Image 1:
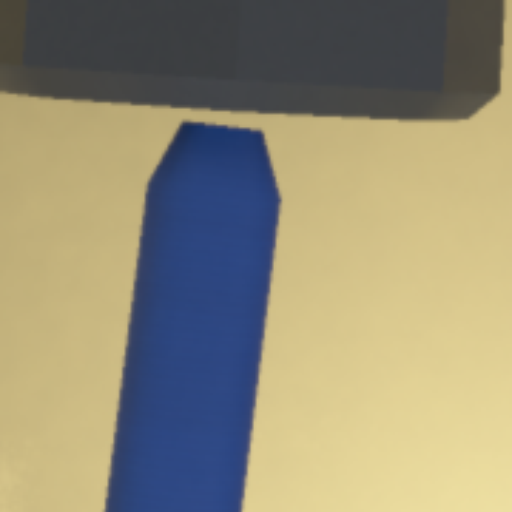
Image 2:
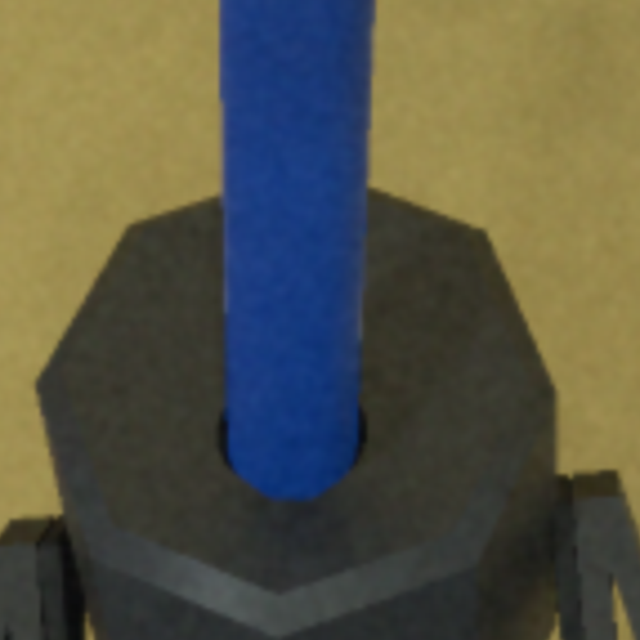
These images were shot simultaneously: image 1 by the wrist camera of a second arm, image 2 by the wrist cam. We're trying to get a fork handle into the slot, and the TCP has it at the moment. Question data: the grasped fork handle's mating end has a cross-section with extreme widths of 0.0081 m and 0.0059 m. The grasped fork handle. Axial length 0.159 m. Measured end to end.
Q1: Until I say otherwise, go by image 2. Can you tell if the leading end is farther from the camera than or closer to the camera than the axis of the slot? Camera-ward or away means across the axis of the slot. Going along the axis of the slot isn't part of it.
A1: Closer
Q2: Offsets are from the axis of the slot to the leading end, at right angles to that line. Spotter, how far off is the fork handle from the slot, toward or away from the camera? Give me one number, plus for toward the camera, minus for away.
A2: +3.5 mm
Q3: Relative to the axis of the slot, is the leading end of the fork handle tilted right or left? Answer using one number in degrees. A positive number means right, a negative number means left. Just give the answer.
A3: -3
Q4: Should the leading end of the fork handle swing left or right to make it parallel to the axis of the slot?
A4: Right
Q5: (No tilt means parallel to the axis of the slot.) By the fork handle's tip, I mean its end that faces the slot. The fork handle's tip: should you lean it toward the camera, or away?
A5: toward
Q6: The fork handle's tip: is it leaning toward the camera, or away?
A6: away
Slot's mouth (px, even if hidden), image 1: x=228, y=106
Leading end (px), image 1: x=222, y=125
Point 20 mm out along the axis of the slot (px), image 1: x=206, y=432
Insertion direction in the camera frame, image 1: [0.06, -1.00, 0.05]
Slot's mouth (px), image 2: x=291, y=432
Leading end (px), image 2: x=291, y=474
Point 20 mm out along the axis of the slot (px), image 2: x=273, y=273
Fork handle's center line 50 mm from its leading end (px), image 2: x=296, y=52
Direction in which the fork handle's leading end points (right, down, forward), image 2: [-0.05, 0.64, 0.77]
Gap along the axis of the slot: 1.1 mm
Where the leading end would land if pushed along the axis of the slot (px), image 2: x=292, y=481
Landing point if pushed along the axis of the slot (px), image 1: x=223, y=107
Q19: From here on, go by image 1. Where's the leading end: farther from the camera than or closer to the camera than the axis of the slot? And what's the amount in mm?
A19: Closer, 3.5 mm
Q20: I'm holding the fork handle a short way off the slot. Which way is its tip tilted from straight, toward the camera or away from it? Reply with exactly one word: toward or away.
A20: away
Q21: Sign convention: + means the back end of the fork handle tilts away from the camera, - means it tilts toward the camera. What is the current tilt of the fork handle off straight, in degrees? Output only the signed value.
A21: -2
